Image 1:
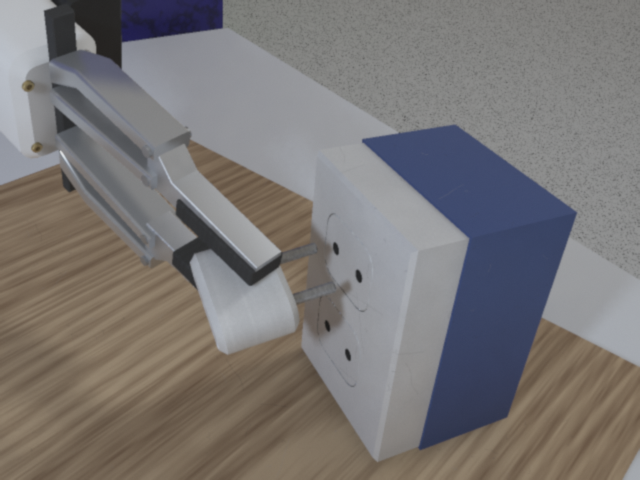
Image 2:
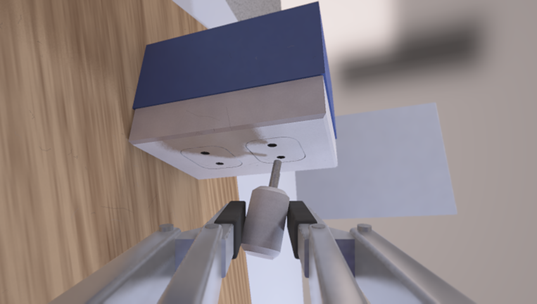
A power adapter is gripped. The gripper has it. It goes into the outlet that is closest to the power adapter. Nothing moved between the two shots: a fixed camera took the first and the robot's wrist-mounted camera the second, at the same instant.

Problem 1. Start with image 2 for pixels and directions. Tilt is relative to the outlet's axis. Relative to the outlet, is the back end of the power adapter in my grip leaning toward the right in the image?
No

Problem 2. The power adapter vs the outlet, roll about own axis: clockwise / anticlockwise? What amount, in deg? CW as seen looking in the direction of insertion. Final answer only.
17° clockwise

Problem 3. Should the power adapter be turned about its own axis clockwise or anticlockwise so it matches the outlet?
anticlockwise

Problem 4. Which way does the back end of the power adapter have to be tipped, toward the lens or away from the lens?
Away from the lens

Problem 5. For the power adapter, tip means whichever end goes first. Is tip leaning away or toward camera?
away

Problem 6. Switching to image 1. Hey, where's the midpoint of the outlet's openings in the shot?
(347, 262)

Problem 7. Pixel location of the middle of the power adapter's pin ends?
(325, 266)

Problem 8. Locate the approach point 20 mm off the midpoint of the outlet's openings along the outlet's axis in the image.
(300, 273)

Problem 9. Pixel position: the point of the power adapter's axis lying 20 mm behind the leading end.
(275, 282)

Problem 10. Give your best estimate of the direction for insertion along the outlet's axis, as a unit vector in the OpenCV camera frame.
[0.90, -0.19, 0.40]

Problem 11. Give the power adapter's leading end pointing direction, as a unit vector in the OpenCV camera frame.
[0.93, -0.29, 0.23]

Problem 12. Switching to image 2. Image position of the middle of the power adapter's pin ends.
(277, 167)

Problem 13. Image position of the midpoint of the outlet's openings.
(276, 151)

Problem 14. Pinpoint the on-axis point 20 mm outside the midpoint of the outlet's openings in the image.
(277, 185)

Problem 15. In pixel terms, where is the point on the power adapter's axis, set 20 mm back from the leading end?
(270, 201)

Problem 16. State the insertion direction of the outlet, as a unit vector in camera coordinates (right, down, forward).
[0.01, -0.93, 0.38]

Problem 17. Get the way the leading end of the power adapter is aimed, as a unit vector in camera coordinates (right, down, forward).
[0.20, -0.90, 0.40]

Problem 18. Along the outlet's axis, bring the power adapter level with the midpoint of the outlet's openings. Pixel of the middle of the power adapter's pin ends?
(277, 151)

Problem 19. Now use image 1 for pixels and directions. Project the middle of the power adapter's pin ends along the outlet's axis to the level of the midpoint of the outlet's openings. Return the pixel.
(347, 261)

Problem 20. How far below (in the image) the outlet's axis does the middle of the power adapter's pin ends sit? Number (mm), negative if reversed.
-0.3
